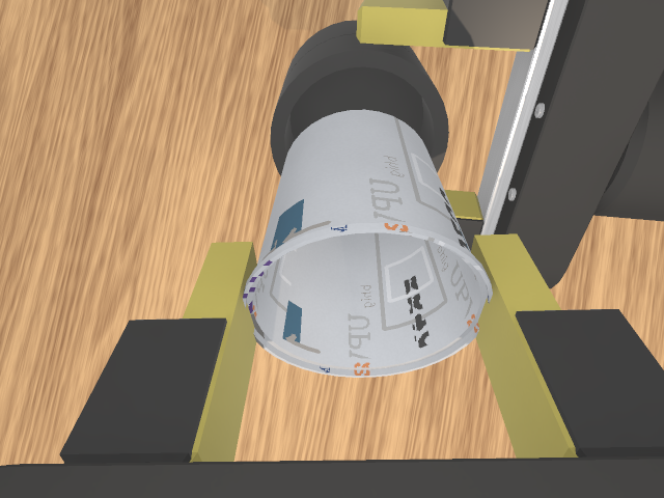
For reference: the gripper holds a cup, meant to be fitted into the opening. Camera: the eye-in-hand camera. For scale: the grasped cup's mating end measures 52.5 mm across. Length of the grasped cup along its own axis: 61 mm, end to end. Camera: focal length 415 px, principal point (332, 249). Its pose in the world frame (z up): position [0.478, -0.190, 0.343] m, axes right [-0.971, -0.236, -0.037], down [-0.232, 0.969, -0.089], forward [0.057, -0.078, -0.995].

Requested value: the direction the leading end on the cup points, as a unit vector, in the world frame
[0.20, -0.75, -0.63]
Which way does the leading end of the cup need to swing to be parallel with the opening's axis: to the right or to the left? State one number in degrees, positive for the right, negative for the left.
-0.7
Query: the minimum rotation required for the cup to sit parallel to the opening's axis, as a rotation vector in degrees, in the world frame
[8, 2, 0]
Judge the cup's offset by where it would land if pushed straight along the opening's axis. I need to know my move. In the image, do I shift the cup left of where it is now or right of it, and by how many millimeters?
Right of it, 2.0 mm
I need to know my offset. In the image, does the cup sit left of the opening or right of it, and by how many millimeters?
Left of it, 2.0 mm
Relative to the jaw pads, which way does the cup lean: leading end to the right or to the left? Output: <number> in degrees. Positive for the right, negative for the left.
0.1
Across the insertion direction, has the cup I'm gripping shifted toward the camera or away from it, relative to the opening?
It has shifted away from the camera.
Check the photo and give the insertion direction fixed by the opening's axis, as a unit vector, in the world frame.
[0.18, -0.66, -0.73]
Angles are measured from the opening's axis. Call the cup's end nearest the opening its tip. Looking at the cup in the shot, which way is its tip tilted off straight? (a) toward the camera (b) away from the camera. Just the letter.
a
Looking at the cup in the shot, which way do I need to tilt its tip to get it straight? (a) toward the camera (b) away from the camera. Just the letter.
b
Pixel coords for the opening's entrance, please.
(359, 145)
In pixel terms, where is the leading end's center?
(356, 177)
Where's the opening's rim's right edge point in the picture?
(434, 137)
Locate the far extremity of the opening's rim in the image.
(364, 207)
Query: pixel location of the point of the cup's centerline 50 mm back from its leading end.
(363, 285)
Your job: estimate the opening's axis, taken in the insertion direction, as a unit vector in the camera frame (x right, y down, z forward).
[0.01, -0.62, 0.79]
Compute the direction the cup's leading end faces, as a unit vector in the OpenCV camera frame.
[0.00, -0.72, 0.70]
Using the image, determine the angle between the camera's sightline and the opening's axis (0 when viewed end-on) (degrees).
24.3 deg
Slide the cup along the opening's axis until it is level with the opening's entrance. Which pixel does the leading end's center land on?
(354, 156)
